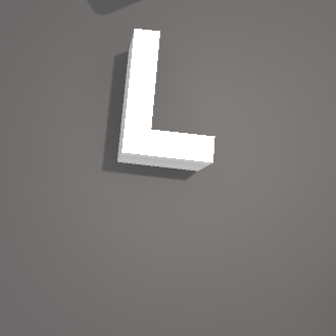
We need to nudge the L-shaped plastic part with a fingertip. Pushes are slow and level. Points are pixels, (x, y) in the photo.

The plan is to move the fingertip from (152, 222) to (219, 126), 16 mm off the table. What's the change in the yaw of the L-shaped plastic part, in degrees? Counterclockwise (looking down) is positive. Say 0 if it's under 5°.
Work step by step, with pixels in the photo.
In the photo, it goes mostly up.
The center of mass is at (150, 115).
The push's line passes right of the center of mass.
Pushing up, right of the center of mass, turns it counterclockwise.
Answer: 38
